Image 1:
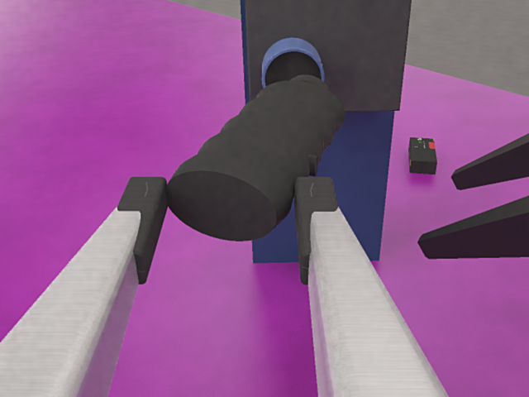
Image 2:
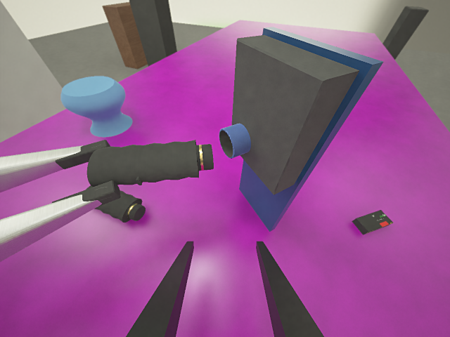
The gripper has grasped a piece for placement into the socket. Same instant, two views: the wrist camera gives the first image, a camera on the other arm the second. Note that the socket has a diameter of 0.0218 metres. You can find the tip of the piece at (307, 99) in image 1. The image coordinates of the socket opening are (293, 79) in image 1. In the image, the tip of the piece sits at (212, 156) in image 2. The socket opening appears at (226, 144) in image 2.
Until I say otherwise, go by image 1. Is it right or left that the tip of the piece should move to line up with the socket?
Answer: left
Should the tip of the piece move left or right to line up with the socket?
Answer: left
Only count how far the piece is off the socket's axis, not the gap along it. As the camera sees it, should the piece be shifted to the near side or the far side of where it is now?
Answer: the near side
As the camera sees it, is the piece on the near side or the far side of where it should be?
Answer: the far side
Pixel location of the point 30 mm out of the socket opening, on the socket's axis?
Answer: (296, 108)
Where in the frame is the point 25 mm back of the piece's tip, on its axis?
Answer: (286, 125)
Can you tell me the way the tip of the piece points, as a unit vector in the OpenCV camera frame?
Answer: [0.34, -0.48, 0.80]
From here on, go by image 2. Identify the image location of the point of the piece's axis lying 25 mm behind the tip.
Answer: (178, 159)
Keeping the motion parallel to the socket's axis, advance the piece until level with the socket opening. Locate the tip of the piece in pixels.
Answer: (228, 150)
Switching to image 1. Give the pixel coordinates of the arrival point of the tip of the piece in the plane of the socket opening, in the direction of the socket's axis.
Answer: (305, 86)
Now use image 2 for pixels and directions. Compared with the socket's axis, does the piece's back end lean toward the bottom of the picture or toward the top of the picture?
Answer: up
